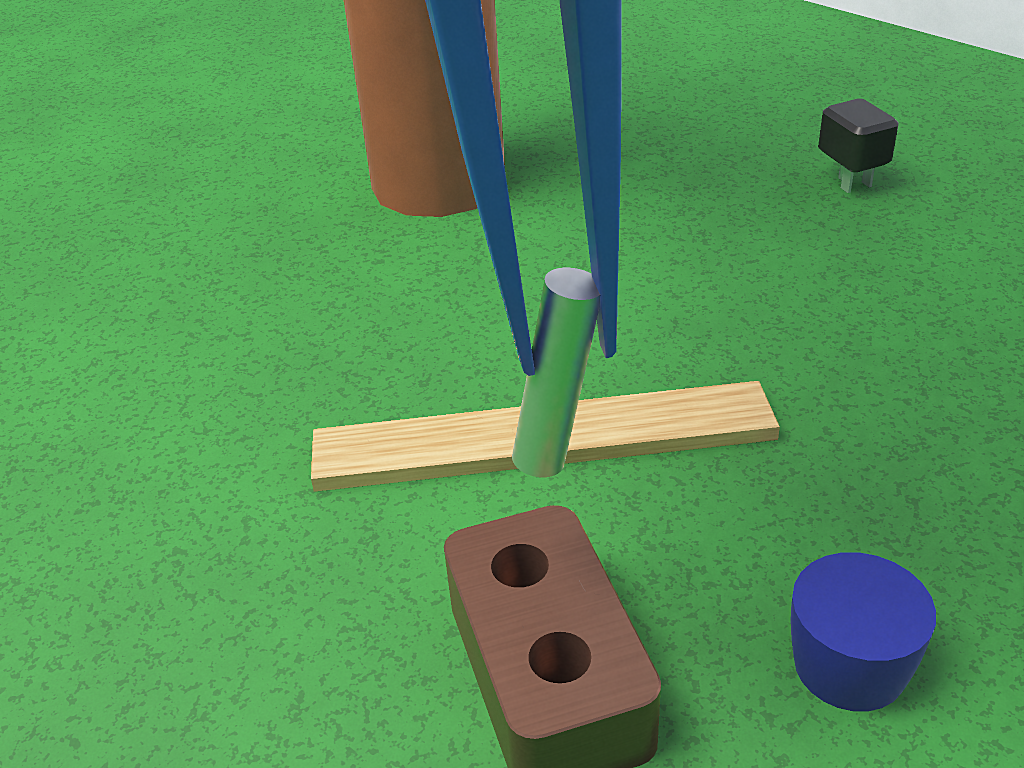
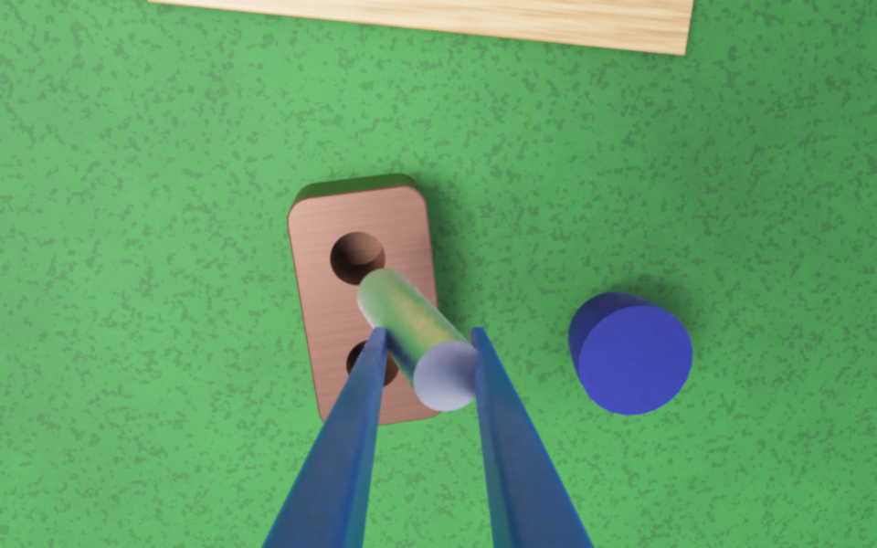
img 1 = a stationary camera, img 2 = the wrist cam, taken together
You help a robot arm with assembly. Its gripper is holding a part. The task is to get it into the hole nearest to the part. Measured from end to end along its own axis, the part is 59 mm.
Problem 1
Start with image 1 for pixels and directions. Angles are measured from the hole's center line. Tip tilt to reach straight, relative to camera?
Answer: 1.8° away from the camera.

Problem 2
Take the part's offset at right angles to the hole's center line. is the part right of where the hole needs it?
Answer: yes

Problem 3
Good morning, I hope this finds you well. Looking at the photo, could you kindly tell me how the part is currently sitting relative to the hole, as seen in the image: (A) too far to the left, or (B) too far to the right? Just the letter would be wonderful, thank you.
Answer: B

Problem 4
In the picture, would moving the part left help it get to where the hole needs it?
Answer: Yes

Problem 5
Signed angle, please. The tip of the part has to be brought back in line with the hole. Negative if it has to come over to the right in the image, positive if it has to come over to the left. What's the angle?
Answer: -11.1°

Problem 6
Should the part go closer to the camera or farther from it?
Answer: Closer

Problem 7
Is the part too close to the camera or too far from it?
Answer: Too far

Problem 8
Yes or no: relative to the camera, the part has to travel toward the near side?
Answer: Yes
